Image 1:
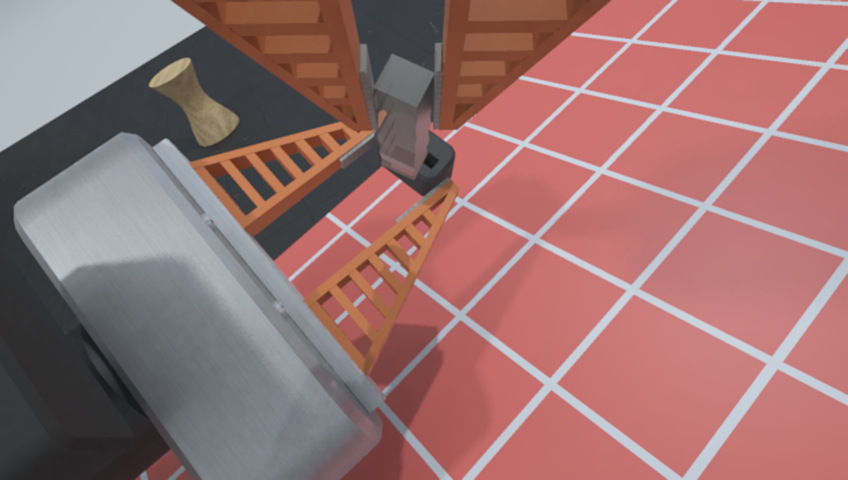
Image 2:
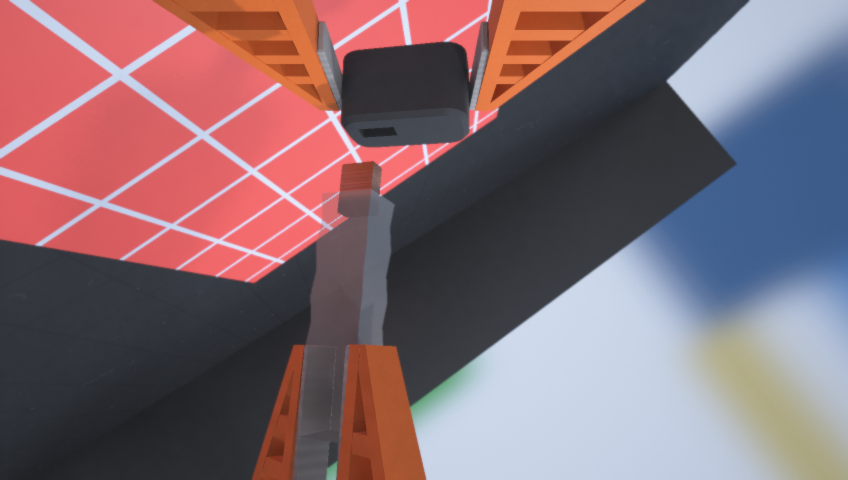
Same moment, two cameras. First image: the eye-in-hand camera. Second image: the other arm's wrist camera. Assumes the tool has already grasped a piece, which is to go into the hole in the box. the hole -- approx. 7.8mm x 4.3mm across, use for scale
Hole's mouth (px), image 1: (426, 157)
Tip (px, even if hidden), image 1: (404, 167)
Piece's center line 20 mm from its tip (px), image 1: (404, 139)
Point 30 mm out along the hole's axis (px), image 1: (428, 110)
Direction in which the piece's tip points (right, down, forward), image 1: [-0.04, 0.20, 0.98]
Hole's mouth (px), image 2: (378, 132)
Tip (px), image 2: (362, 165)
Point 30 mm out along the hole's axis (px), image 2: (374, 268)
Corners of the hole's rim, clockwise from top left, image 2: (358, 129), (393, 126), (397, 135), (363, 137)
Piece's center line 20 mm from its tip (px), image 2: (352, 268)
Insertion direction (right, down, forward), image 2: [0.01, -0.98, 0.19]
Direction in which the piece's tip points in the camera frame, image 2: [0.06, -0.98, 0.21]
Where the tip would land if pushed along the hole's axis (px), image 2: (363, 109)
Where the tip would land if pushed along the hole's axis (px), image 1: (405, 181)

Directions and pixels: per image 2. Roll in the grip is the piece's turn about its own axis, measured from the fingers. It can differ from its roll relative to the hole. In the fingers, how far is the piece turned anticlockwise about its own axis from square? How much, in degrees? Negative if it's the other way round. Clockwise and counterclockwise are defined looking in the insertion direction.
-26

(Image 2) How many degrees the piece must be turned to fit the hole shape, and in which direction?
13° clockwise

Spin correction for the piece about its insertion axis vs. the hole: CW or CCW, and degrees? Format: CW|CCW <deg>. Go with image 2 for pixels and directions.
CW 13

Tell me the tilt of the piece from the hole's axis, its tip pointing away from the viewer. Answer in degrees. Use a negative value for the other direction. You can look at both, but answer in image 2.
1

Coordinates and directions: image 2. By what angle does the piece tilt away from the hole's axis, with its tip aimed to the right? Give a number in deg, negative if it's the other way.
3

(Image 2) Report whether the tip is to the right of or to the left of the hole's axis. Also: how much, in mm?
3 mm left

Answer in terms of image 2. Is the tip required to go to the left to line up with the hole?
No

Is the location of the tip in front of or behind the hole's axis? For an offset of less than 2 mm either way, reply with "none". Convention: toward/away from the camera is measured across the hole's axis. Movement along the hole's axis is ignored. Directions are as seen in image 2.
In front

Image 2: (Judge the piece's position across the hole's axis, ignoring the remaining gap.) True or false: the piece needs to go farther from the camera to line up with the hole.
True
